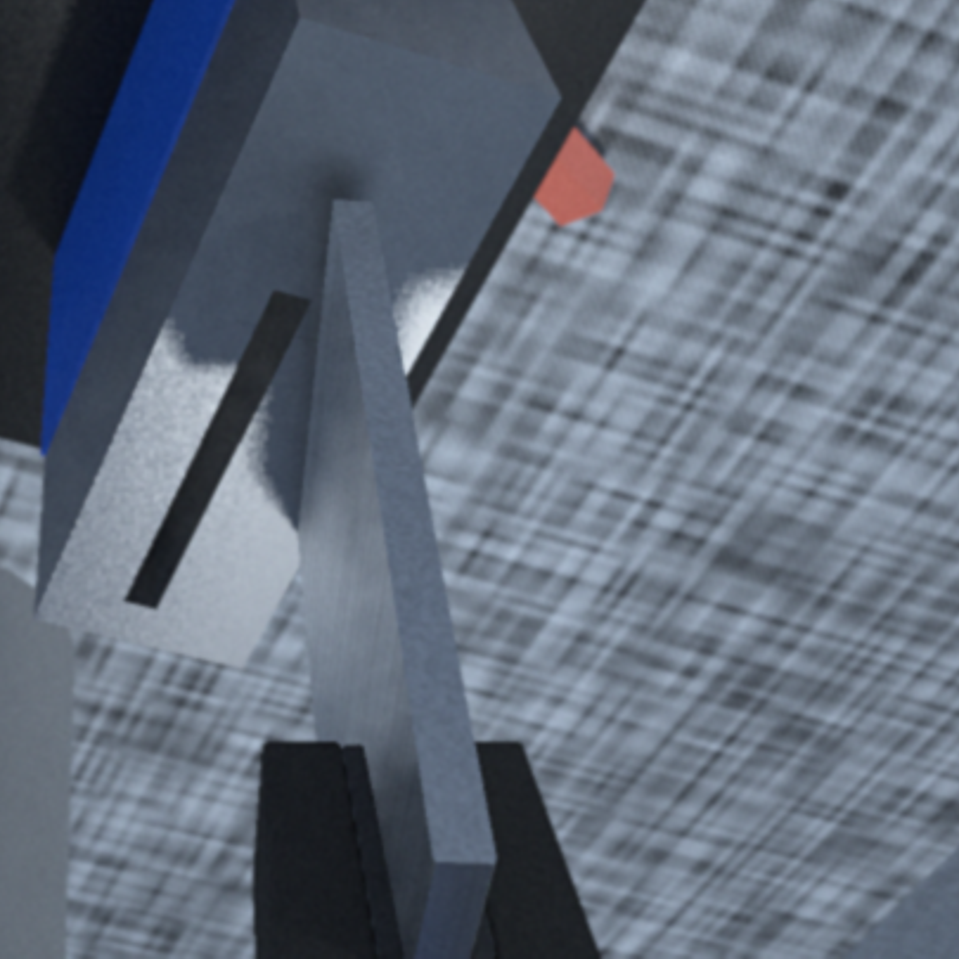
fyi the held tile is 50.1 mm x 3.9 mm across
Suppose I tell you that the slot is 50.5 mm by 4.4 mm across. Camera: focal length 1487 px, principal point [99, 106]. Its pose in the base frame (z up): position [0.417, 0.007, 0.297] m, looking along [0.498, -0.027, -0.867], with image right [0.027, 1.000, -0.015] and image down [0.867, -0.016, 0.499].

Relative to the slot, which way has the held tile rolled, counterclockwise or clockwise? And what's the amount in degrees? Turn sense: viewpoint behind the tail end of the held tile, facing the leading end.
Counterclockwise, 18°

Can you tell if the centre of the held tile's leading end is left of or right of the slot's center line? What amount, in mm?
Right, 14.5 mm

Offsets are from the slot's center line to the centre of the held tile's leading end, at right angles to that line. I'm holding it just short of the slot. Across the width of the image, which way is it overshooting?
To the right.

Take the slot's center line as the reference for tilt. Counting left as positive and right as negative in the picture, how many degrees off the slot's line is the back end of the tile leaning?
2°

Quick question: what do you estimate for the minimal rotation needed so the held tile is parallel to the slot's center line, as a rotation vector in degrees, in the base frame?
[-1, -4, 0]

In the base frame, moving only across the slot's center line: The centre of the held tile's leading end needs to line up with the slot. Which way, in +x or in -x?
+x

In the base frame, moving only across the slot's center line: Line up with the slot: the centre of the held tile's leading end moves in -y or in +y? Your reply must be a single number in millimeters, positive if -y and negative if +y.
13.0

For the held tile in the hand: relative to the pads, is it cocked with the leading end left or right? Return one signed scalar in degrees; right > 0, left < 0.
2

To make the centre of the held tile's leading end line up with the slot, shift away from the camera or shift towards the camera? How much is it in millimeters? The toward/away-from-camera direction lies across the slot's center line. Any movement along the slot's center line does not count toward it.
Away, 11.5 mm

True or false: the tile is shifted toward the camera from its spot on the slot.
True

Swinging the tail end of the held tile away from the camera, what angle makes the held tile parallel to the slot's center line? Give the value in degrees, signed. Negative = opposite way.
-3

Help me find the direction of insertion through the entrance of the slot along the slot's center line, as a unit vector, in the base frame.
[0.00, 0.00, -1.00]

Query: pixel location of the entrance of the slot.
[211, 461]

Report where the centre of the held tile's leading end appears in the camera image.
[331, 381]

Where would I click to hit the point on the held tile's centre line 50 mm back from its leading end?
[387, 813]

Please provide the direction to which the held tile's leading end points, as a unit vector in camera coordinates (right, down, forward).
[0.04, -0.55, 0.83]

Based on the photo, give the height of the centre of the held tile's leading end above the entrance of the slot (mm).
1.8 mm

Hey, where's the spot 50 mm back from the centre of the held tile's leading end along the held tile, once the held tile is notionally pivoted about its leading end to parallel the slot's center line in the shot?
[405, 790]

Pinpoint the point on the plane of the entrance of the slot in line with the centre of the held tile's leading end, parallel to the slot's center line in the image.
[329, 370]

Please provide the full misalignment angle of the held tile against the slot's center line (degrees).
4°
